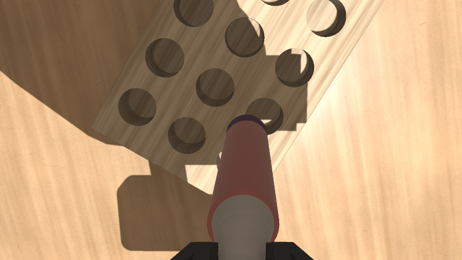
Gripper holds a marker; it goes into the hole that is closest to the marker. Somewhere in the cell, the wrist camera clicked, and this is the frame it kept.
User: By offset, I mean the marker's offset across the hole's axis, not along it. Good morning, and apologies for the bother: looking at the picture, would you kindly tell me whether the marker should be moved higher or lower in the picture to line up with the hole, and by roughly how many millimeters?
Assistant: Higher, by 4 mm
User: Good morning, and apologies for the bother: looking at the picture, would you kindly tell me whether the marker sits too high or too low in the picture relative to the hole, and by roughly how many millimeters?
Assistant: Too low, by 4 mm
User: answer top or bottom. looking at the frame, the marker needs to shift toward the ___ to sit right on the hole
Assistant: top
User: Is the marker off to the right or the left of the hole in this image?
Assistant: The left
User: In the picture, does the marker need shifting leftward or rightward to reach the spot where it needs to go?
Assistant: It needs shifting rightward.
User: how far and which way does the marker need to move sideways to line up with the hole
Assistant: 9 mm right
